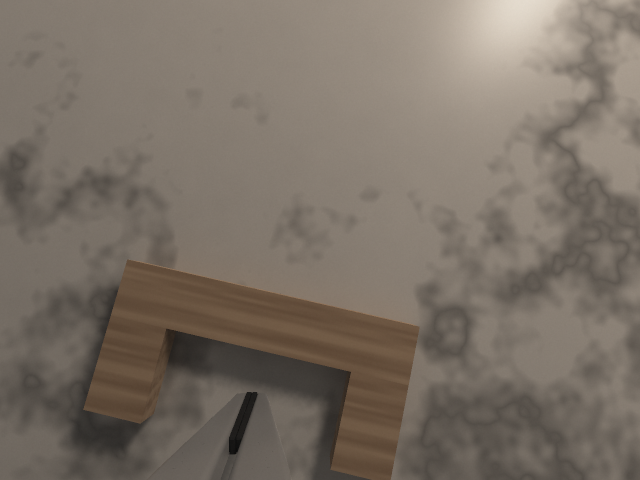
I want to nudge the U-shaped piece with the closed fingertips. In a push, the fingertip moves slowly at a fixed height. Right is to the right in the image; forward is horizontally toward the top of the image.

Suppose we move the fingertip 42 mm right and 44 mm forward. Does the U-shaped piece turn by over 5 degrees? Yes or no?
Yes

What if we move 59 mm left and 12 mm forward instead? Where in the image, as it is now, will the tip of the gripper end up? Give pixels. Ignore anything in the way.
[104, 366]

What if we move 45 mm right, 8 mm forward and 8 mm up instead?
[368, 380]

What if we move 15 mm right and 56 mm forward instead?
[293, 256]

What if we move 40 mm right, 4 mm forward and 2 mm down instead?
[353, 387]

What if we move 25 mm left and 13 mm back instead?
[186, 433]
